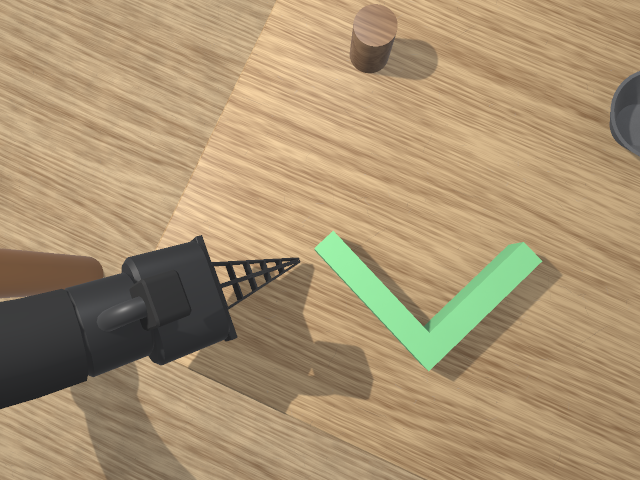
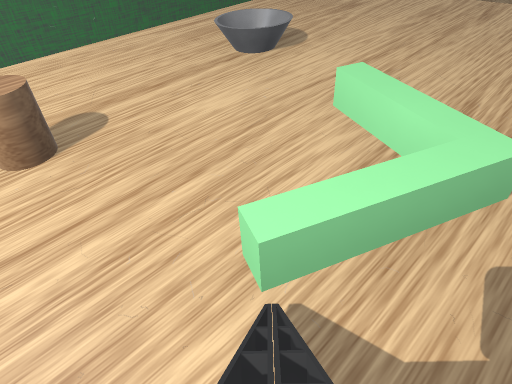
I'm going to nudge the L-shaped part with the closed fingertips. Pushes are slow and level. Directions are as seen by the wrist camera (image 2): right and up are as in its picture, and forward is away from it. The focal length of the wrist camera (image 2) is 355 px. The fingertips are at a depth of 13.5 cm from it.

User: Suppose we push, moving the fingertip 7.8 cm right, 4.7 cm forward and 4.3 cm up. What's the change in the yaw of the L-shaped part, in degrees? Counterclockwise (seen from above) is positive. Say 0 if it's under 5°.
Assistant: 0

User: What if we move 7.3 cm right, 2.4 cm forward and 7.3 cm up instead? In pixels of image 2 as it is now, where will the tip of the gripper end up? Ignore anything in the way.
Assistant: (432, 134)
